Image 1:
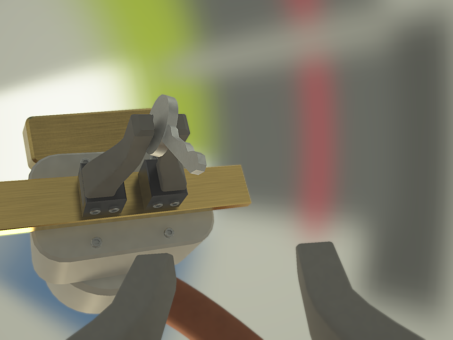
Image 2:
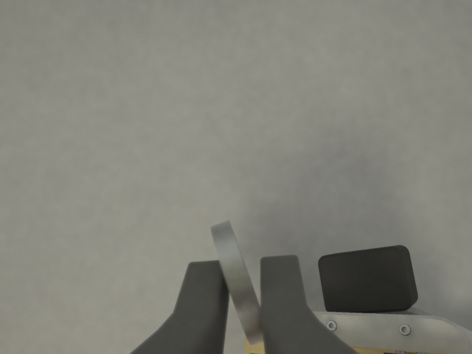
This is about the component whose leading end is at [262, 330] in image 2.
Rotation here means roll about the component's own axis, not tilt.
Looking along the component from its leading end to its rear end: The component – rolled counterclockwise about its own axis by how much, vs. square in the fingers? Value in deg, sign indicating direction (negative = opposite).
-16
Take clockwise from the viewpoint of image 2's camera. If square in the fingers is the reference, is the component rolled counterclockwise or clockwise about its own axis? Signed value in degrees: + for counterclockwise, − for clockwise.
16
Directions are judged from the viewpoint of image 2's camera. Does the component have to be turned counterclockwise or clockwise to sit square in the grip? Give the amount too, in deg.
clockwise, 16°
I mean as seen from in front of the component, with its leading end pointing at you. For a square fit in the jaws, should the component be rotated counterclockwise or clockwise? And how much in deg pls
counterclockwise, 16°
